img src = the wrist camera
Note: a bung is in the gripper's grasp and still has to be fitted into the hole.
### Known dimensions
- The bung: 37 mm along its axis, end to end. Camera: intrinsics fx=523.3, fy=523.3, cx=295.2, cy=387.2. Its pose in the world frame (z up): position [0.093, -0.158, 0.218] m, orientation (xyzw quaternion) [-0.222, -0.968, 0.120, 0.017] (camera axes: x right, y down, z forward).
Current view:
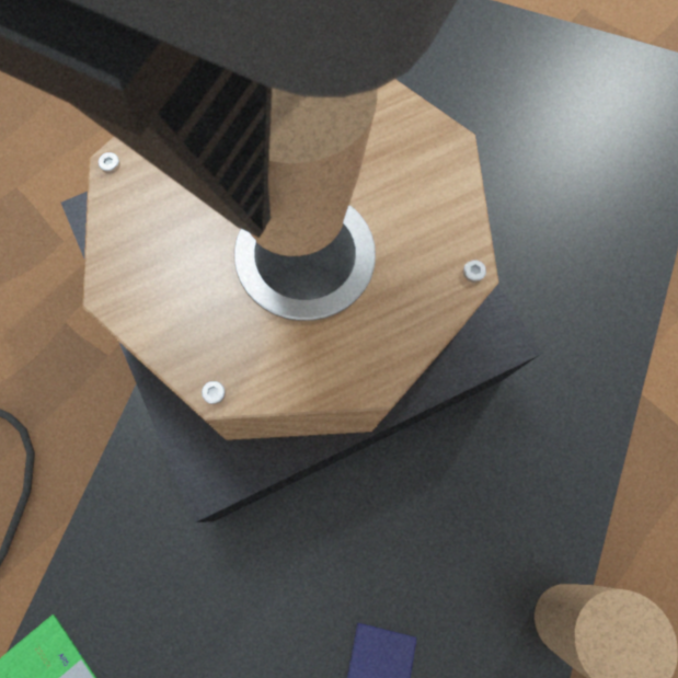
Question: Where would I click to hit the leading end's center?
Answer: [293, 210]
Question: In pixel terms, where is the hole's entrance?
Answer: [304, 252]
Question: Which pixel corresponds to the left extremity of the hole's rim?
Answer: [253, 254]
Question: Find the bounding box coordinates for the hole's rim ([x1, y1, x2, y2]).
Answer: [253, 206, 356, 300]
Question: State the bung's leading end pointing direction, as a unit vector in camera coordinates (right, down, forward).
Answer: [0.00, 0.28, 0.96]
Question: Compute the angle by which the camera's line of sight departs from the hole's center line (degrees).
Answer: 28.3
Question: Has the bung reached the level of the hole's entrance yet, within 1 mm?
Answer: no
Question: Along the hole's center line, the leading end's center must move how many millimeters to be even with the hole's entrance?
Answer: 21.0 mm
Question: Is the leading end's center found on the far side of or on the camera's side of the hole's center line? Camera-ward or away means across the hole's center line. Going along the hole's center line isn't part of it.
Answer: far side
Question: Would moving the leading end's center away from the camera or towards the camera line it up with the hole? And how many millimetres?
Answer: 0.6 mm towards
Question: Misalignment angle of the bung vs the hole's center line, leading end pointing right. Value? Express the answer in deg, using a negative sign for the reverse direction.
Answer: -1.2
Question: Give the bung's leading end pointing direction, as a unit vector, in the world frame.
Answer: [0.04, 0.03, -1.00]
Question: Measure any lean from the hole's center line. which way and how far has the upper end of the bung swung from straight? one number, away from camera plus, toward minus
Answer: +2.3°
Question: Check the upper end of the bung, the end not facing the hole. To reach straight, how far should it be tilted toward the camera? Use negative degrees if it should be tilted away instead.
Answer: 2.3°
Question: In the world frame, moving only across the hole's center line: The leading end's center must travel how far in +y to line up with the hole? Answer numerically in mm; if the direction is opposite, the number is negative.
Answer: +1.7
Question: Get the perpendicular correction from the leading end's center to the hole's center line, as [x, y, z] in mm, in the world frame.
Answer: [-2.2, 1.7, 0.0]
